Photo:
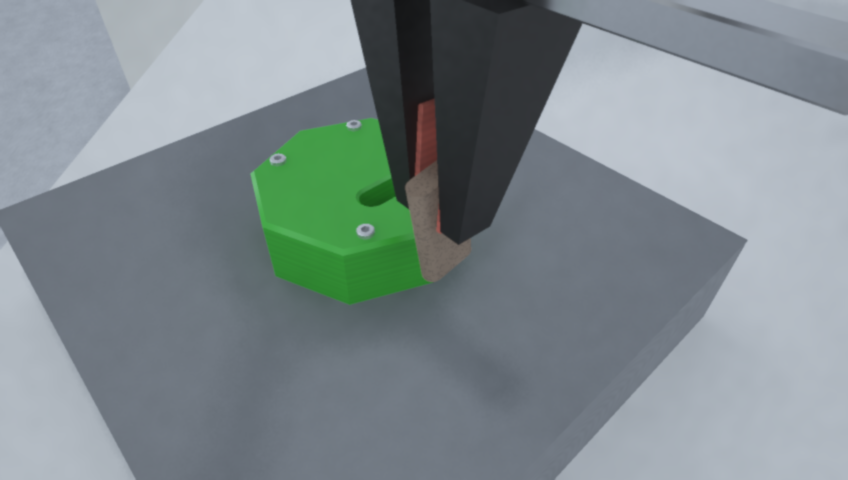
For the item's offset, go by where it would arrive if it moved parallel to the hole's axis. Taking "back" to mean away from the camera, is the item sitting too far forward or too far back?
too far forward
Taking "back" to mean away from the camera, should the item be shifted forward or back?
back
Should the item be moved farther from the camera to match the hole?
Yes
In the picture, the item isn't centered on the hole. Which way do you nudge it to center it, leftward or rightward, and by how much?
Leftward, 18 mm
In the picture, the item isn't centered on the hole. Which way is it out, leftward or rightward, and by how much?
Rightward, 18 mm
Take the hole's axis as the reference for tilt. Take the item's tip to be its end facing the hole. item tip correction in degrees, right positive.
-7
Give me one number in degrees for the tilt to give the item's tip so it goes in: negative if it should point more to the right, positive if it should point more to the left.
+7°
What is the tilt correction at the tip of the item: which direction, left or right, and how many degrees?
Left, 7°
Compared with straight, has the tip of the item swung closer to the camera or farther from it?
farther
